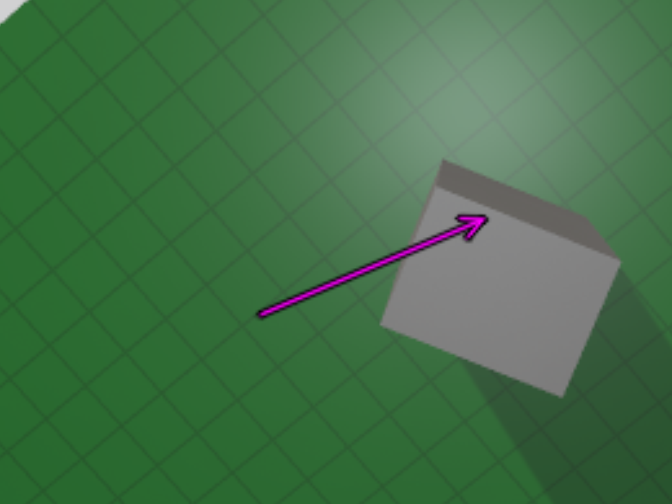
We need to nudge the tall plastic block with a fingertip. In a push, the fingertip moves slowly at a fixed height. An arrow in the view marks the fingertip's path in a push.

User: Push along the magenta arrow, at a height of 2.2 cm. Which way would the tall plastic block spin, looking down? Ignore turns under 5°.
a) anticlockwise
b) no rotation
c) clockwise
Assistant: c
